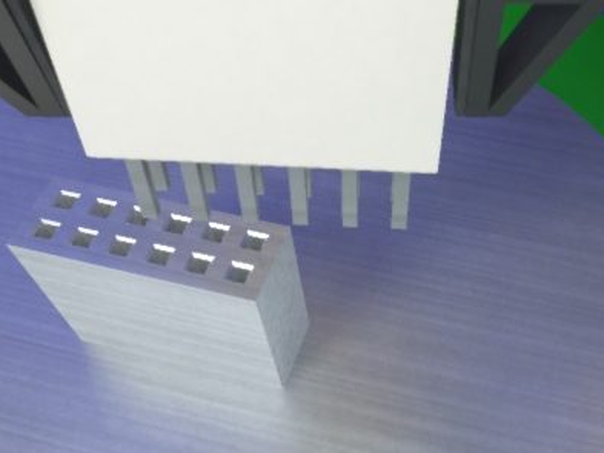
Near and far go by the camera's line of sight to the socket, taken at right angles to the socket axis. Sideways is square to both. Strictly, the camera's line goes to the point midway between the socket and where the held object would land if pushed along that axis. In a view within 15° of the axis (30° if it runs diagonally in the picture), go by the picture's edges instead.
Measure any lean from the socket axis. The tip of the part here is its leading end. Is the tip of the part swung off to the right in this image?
No.
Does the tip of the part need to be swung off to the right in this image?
Yes.
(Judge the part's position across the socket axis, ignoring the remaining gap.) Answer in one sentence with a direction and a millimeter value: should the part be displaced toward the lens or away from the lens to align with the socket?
It should be displaced 10.6 mm away from the lens.
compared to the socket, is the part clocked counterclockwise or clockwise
counterclockwise
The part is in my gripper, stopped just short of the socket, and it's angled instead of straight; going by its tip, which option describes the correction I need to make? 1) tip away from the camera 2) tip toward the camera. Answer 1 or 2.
1
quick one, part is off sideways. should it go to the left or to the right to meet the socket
to the left
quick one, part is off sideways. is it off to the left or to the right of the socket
to the right
